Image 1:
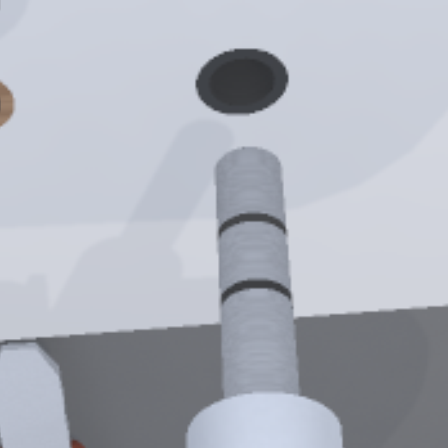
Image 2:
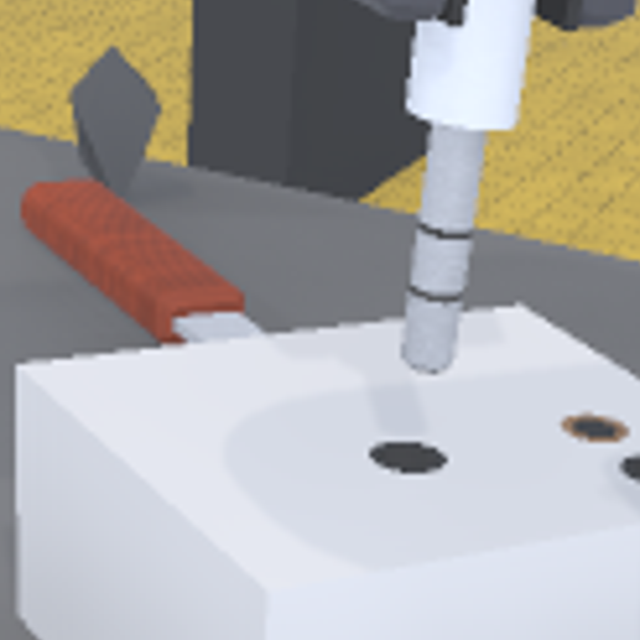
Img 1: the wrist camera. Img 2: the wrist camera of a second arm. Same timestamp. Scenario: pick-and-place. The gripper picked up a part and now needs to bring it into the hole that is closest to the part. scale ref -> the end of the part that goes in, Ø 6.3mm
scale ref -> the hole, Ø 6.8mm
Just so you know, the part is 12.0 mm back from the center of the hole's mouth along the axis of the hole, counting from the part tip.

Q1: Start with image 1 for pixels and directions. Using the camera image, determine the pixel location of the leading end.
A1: (247, 162)

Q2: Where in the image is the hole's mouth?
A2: (242, 82)

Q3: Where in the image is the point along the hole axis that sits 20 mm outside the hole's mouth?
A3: (262, 232)

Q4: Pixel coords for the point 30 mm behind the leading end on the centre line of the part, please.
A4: (263, 434)

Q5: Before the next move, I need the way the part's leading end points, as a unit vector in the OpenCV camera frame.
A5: [0.00, -0.74, 0.67]

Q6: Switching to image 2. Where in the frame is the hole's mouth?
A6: (408, 457)

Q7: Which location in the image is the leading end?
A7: (425, 366)

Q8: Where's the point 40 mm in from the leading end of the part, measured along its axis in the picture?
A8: (474, 24)

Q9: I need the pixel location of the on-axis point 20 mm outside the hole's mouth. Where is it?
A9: (422, 299)

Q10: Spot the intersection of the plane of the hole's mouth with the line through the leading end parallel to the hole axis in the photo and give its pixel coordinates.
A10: (417, 460)

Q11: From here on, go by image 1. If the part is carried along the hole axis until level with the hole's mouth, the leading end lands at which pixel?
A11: (236, 75)

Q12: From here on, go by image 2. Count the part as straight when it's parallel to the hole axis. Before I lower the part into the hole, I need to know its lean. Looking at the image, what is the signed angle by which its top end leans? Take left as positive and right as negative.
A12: -3°

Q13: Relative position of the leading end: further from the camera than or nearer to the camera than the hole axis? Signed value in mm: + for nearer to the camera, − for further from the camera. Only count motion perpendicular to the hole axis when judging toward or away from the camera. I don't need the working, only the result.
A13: 1

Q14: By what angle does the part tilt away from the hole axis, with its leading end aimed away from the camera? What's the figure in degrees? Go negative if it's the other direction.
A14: -2

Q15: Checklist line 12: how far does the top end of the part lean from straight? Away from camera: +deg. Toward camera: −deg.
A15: 2°

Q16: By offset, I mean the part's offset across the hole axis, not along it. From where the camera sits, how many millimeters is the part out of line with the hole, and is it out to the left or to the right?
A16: 1 mm, to the right

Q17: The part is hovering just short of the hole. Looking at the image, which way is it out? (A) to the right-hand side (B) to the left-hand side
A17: A
